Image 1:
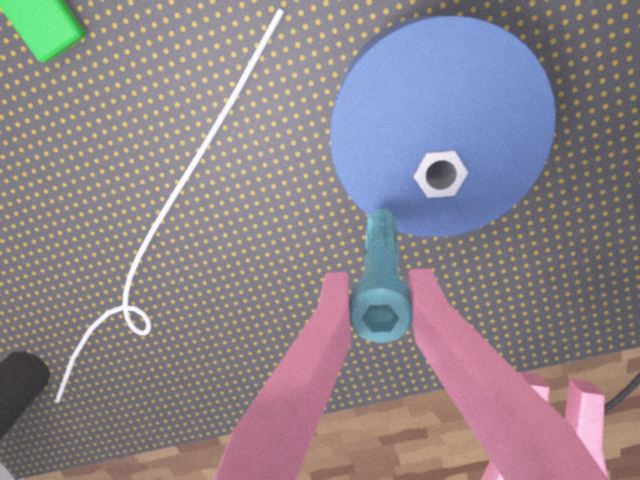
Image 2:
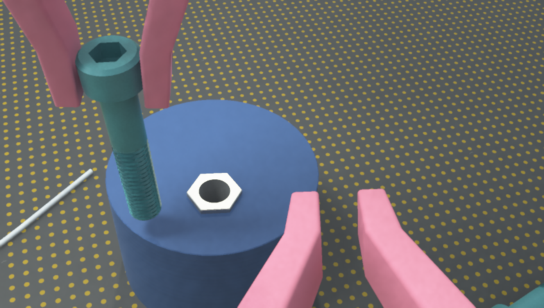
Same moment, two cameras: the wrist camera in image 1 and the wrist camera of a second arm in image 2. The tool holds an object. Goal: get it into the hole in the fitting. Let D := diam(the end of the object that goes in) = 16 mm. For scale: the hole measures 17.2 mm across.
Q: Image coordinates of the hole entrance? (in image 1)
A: (441, 175)
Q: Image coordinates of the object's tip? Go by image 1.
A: (381, 221)
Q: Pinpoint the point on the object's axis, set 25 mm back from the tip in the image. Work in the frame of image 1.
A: (381, 241)
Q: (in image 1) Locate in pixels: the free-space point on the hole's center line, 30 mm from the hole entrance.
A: (450, 193)
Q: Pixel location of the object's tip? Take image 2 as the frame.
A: (145, 208)
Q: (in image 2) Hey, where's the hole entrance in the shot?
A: (214, 190)
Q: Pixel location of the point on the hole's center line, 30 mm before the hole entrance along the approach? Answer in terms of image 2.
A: (213, 151)
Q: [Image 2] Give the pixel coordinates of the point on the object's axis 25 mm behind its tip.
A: (137, 174)
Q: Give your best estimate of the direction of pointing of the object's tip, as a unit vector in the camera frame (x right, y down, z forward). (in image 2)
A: [0.00, 0.69, 0.72]
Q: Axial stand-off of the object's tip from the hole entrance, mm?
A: 12.1 mm
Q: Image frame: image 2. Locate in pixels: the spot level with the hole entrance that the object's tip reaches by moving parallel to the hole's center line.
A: (148, 223)
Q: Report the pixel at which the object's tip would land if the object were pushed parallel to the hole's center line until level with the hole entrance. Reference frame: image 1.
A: (381, 213)
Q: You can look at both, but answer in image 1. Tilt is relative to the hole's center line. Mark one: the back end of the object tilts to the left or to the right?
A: left
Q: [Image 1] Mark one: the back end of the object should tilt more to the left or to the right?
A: right
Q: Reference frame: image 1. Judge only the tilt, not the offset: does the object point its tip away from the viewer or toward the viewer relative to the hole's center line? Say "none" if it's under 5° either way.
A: none
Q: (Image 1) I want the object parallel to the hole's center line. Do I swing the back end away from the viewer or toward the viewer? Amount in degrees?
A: 0°
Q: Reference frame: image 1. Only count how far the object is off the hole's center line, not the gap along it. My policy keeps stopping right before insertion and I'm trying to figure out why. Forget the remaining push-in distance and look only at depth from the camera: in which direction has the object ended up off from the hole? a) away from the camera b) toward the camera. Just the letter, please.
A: a
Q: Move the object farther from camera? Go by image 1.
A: No
